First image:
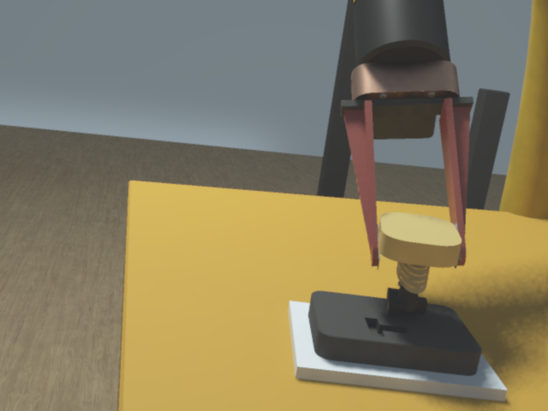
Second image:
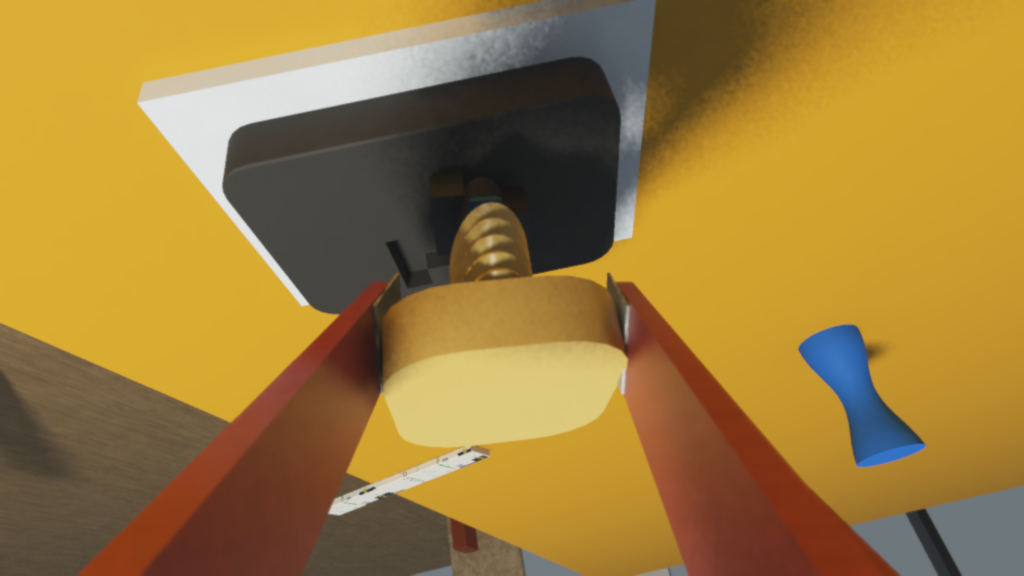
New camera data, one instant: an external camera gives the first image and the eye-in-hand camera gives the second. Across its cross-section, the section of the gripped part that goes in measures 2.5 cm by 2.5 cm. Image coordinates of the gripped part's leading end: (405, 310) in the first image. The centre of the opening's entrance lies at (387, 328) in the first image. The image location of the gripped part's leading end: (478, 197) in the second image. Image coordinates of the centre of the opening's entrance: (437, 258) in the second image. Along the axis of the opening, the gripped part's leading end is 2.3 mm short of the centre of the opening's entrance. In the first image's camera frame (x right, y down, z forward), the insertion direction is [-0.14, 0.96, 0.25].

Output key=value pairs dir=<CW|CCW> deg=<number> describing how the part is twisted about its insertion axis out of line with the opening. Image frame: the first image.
dir=CW deg=9
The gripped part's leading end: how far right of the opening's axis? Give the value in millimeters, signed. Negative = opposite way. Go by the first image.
8.7
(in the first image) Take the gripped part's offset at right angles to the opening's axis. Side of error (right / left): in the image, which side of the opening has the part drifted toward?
Right
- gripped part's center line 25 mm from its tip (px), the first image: (411, 275)
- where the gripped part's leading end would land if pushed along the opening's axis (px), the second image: (477, 190)
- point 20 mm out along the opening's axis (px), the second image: (444, 313)
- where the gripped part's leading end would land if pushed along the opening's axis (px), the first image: (404, 313)
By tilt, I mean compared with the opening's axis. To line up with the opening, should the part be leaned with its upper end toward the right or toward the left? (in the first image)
Its upper end should be leaned toward the right.
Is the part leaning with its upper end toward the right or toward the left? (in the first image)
Its upper end is leaning toward the left.
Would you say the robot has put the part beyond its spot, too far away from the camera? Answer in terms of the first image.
Yes
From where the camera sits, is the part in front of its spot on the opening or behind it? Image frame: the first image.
behind
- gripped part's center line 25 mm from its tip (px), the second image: (488, 275)
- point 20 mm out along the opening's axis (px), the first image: (393, 298)
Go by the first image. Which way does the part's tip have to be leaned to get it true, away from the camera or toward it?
Toward
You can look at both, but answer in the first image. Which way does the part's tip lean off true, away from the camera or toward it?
Away
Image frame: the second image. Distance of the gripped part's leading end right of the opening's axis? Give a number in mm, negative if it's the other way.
14.3
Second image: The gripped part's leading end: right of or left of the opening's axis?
right
